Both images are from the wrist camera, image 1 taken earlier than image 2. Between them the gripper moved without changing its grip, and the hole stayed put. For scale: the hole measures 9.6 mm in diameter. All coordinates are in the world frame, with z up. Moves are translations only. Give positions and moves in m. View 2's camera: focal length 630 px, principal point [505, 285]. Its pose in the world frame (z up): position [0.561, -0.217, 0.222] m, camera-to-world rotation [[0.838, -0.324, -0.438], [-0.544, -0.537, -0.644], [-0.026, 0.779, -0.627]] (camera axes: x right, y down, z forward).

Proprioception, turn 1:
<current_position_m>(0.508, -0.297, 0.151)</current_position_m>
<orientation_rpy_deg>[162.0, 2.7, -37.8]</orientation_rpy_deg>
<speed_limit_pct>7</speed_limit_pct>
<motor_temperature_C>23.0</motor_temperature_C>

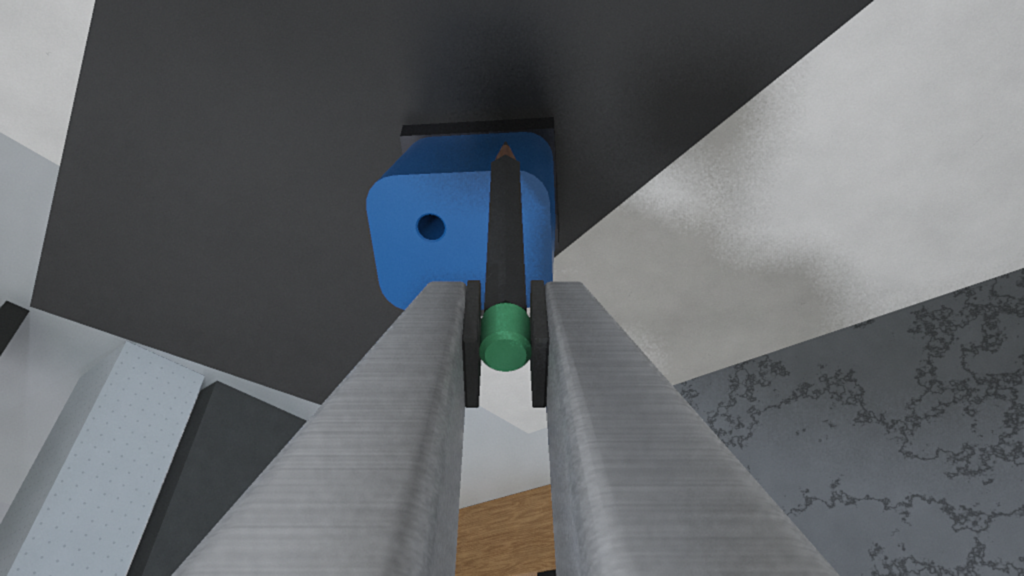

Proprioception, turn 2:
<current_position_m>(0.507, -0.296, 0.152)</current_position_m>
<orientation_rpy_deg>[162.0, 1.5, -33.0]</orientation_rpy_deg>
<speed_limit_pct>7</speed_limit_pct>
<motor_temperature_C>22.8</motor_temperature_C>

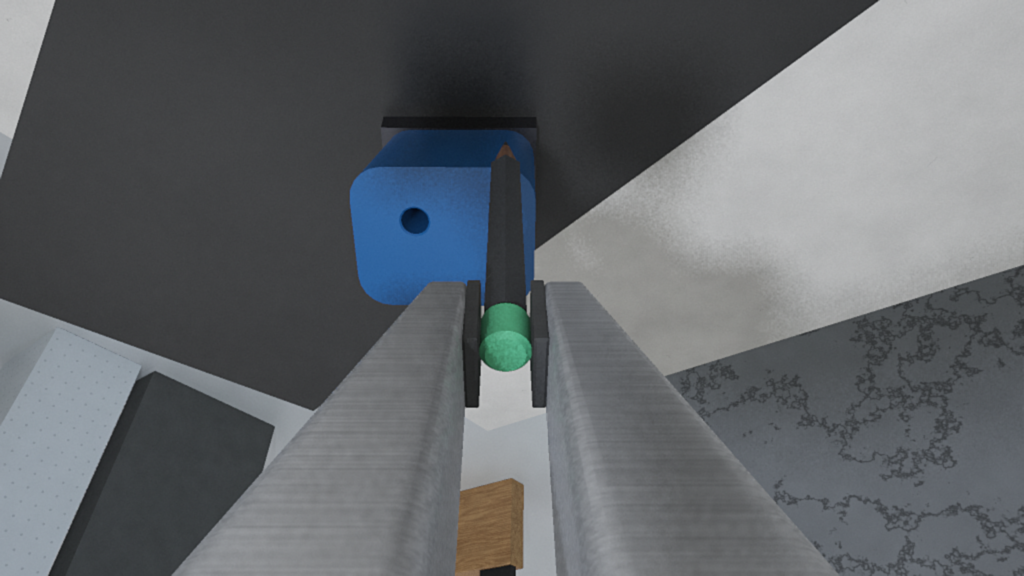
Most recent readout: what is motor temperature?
22.8 C
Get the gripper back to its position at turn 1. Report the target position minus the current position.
(0.001, -0.001, -0.001)
